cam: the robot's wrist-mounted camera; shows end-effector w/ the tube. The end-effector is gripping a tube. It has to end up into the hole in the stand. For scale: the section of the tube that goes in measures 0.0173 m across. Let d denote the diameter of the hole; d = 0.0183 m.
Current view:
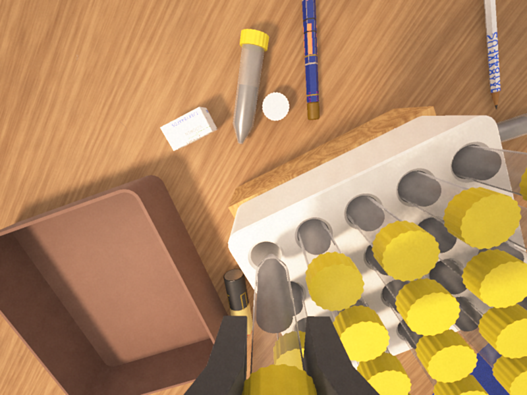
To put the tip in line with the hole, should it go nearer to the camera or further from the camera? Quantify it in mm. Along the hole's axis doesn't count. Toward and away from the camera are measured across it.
Further, 0.3 mm
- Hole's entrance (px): (266, 256)
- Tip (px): (271, 257)
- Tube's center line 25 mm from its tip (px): (272, 284)
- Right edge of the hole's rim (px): (282, 256)
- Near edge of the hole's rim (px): (265, 242)
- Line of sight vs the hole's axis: 31°
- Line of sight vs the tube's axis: 31°
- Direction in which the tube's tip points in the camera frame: [-0.02, -0.29, 0.96]
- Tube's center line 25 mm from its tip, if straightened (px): (272, 284)
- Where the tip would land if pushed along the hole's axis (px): (271, 256)
